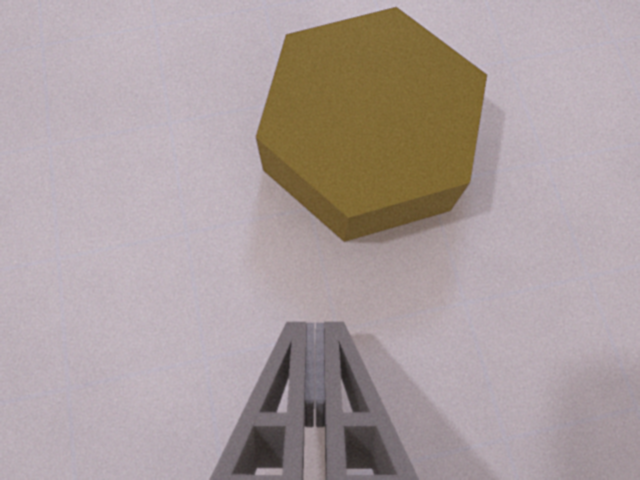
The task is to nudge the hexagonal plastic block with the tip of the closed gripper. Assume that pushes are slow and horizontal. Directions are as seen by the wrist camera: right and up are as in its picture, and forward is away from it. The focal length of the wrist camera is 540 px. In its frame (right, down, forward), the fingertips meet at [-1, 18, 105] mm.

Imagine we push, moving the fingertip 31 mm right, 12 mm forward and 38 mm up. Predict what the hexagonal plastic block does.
It slides, and turns counterclockwise by about 25° (seen from above).
